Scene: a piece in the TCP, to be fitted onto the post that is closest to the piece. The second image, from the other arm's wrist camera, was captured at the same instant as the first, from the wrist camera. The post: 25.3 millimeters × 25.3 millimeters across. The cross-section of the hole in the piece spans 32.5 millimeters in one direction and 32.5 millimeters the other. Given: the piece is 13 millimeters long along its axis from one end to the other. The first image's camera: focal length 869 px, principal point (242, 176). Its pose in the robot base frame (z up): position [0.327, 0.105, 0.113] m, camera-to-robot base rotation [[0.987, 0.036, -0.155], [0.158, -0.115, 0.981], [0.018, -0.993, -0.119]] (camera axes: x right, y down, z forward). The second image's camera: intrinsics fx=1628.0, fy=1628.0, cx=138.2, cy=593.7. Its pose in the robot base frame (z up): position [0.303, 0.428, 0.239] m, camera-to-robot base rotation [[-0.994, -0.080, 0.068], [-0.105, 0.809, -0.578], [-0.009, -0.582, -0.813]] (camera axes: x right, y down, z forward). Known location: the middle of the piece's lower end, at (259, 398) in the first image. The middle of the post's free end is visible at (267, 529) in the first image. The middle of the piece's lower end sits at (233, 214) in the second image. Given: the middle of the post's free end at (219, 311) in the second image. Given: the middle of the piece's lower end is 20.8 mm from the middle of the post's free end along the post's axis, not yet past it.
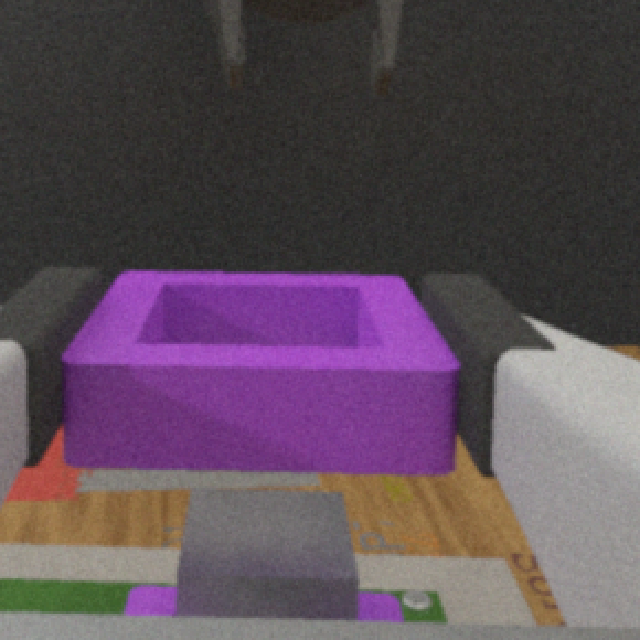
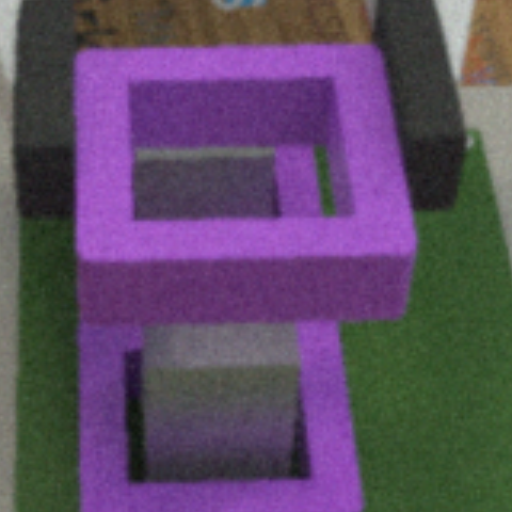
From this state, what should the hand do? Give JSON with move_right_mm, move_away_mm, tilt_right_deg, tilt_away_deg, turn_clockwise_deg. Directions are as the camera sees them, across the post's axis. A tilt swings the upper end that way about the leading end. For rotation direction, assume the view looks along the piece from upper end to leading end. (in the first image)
{"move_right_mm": 1.6, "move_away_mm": 0.3, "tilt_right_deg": 0, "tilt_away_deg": 0, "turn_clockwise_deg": 0}
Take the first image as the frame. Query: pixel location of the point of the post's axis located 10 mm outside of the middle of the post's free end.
(268, 466)
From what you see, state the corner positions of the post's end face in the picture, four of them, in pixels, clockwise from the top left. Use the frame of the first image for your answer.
(191, 487), (342, 492), (359, 579), (176, 574)
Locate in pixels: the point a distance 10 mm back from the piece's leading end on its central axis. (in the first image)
(260, 333)
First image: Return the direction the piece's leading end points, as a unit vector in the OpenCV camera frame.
[-0.01, 0.99, 0.12]
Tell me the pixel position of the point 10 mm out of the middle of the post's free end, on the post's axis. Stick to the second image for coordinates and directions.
(221, 267)
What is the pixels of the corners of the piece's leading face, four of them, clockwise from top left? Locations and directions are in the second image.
(77, 118), (370, 112), (406, 321), (80, 328)
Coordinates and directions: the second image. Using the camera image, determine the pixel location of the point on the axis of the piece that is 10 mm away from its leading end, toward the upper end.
(236, 164)
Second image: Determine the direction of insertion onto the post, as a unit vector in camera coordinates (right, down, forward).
[0.01, 0.58, 0.81]
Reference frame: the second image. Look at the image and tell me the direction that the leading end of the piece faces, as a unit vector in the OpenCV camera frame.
[0.00, 0.58, 0.81]
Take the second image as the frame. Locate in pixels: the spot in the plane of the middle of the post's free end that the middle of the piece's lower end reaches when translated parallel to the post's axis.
(228, 309)
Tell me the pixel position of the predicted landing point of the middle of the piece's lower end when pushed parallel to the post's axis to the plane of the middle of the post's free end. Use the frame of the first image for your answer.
(256, 530)
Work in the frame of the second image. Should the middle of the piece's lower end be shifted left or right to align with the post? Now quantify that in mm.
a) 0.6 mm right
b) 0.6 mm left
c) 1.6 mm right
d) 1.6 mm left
d
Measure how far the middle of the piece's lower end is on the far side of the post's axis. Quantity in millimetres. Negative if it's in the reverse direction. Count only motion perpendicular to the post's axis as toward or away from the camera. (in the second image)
0.5
